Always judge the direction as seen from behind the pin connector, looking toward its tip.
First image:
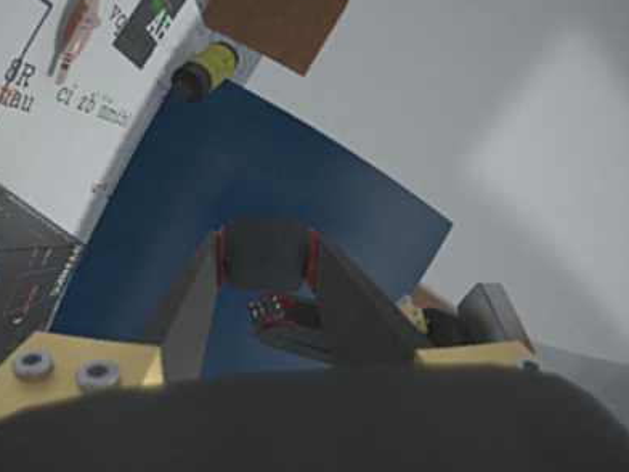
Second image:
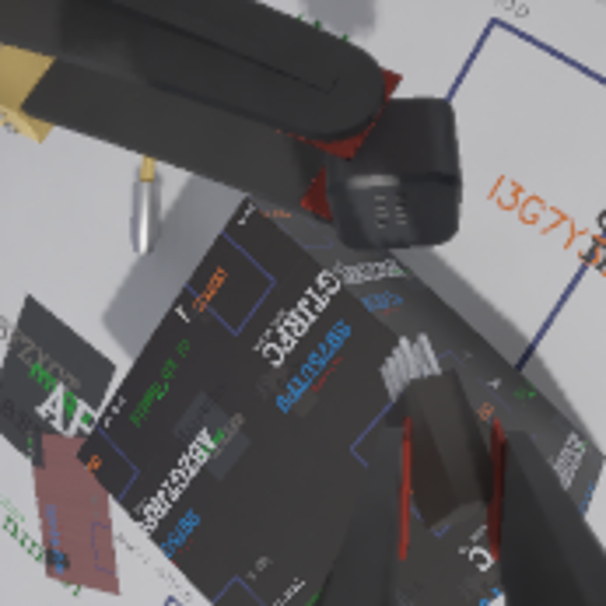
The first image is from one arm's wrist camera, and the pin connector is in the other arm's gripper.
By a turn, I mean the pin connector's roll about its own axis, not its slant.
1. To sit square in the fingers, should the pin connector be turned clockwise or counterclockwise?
counterclockwise

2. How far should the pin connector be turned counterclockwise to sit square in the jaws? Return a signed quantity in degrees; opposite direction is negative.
20
